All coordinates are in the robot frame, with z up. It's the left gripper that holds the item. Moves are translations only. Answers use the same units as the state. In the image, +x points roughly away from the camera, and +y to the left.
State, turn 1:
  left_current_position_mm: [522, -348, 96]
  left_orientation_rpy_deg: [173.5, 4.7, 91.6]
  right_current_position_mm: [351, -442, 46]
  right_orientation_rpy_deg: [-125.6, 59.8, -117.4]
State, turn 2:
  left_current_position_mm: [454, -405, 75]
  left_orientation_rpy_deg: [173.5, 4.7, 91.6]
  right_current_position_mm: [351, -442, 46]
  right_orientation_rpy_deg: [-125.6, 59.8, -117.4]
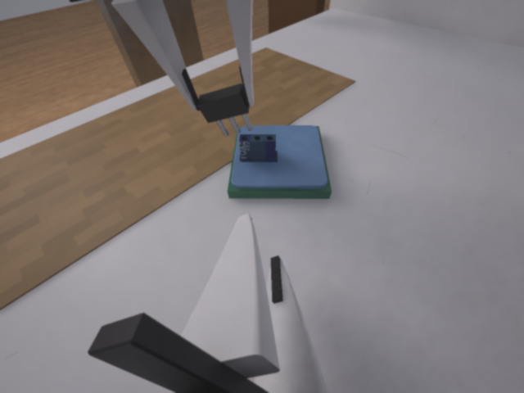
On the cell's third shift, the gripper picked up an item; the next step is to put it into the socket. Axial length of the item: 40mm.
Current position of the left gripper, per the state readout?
[454, -405, 75]
